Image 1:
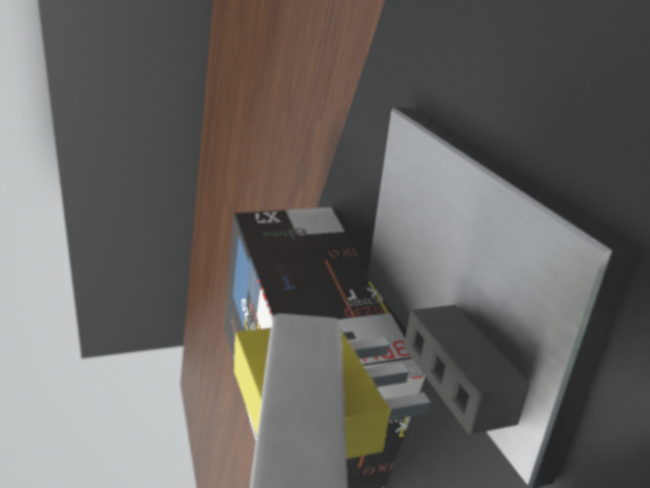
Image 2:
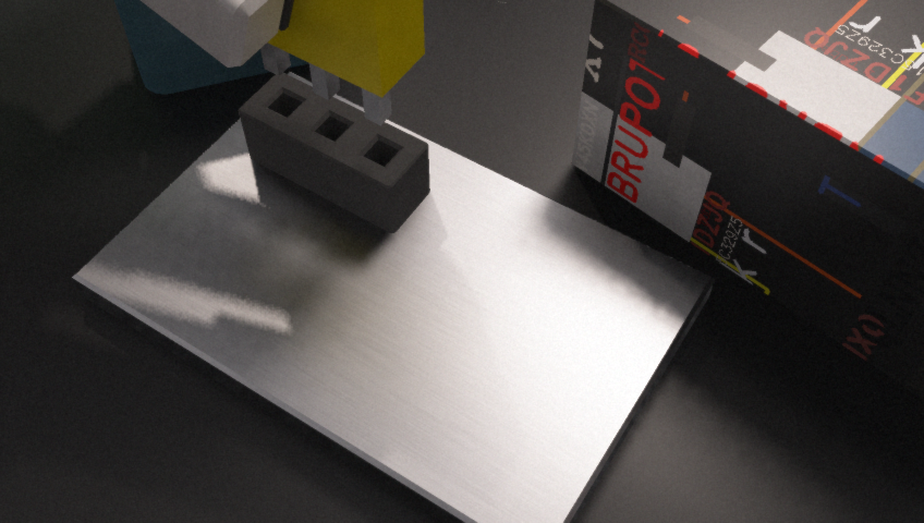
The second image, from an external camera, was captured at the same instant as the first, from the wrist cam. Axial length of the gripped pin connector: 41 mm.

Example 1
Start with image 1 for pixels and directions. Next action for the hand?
It's lined up and straight, so slide it straight in.
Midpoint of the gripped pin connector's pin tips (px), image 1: (404, 372)
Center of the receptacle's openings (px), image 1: (437, 367)
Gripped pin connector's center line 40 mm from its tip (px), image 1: (256, 396)
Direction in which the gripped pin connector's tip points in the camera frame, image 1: [0.94, -0.07, 0.34]
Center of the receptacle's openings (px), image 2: (331, 126)
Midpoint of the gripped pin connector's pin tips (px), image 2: (327, 90)
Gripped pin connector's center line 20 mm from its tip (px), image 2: (315, 8)
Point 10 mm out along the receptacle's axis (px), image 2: (326, 90)
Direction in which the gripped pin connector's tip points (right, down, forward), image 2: [-0.01, 0.58, 0.81]
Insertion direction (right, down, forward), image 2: [0.00, 0.58, 0.82]
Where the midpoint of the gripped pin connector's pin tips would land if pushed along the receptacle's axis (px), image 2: (332, 126)
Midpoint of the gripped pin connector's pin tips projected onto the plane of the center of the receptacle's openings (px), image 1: (437, 367)
